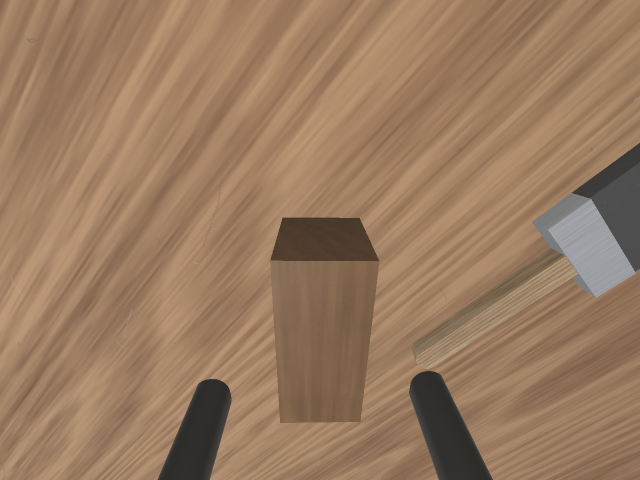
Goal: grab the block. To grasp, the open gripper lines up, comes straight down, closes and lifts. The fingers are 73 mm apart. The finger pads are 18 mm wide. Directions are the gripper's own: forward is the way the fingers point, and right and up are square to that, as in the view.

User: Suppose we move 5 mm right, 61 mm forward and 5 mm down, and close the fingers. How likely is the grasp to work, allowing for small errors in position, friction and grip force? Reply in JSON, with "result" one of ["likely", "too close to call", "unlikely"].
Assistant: {"result": "likely"}

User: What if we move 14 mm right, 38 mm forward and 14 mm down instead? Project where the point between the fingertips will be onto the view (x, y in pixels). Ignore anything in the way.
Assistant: (344, 345)

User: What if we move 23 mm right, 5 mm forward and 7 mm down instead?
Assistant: (372, 387)

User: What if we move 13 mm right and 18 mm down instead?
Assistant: (350, 416)

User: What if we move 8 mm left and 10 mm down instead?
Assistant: (302, 405)
